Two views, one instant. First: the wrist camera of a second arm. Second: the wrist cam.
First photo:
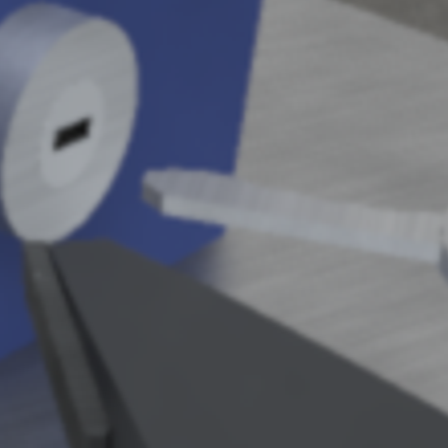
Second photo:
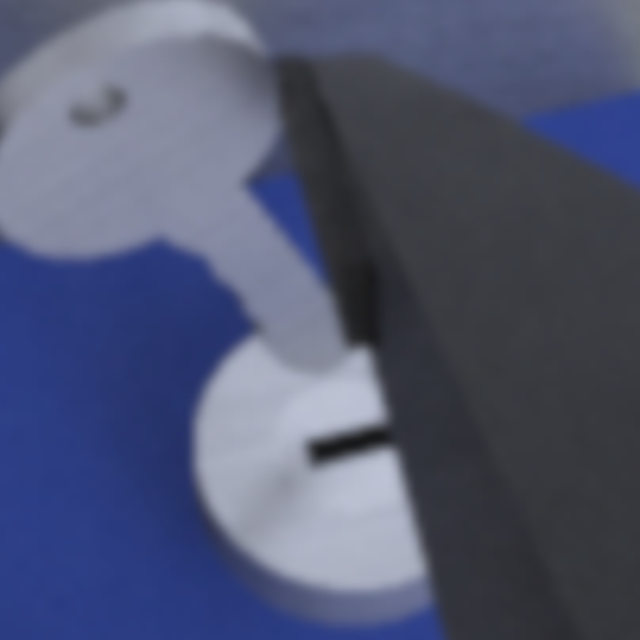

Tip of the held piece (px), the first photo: x=144, y=184

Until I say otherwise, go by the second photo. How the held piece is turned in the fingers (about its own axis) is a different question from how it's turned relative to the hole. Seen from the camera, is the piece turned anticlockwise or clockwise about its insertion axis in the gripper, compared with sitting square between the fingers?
Anticlockwise

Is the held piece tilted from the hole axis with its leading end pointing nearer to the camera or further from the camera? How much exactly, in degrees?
9° further

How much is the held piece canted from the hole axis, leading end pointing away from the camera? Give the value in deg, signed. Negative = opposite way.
9
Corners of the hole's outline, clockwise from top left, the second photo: x=302, y=441, x=383, y=420, x=394, y=448, x=311, y=469
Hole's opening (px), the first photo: x=72, y=133
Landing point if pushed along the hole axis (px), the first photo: x=73, y=159

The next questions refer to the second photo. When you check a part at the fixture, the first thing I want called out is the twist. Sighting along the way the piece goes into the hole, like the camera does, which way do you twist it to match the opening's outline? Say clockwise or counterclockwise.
clockwise
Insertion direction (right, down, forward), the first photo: [-0.76, -0.33, 0.56]
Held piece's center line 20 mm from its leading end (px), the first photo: x=316, y=215
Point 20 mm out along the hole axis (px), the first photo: x=217, y=184
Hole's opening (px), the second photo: x=348, y=444
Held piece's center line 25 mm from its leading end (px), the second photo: x=227, y=245

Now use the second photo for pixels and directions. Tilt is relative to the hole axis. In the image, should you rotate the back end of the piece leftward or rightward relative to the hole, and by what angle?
Rightward, 20°

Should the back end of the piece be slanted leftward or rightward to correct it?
It should be slanted rightward.
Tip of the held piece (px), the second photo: x=329, y=359
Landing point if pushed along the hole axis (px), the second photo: x=326, y=413

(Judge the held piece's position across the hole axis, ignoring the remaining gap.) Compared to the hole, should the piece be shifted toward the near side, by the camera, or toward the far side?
Toward the near side, 2.9 mm.
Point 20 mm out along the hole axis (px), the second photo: x=358, y=335

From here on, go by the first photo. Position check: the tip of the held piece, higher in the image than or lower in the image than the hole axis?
Lower

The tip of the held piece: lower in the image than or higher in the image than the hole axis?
Lower
